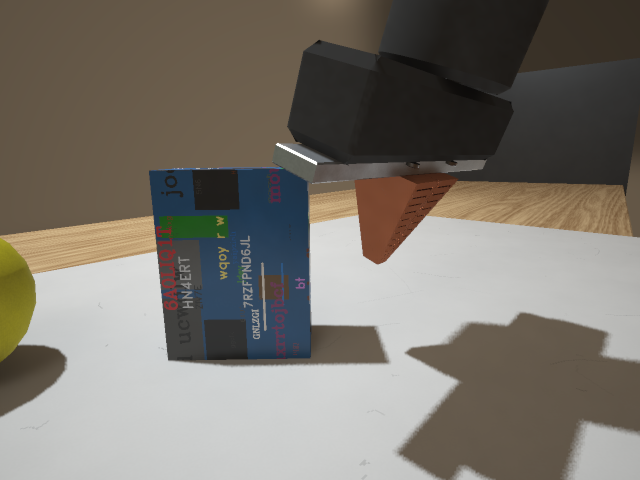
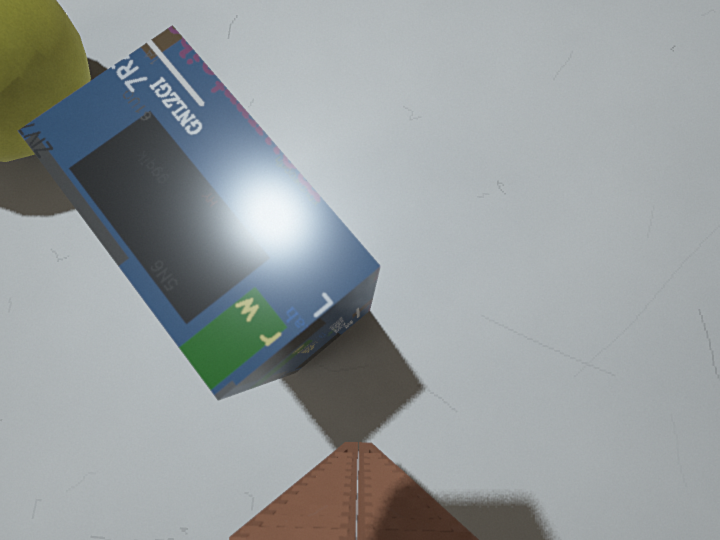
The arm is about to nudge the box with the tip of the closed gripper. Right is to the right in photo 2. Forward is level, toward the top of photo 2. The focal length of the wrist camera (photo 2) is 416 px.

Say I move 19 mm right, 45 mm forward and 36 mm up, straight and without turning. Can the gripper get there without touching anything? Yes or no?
Yes

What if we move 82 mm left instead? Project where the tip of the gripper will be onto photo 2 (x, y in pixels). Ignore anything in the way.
(41, 456)

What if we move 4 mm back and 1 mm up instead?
(359, 475)
